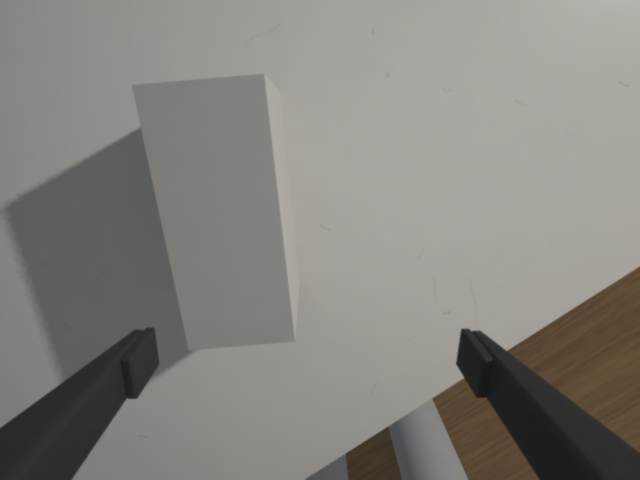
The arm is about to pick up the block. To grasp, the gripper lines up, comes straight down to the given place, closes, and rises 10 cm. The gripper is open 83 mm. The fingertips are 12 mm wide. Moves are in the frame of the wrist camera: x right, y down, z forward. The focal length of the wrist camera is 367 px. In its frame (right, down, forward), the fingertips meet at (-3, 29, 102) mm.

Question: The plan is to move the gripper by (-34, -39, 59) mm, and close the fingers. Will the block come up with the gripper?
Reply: Yes
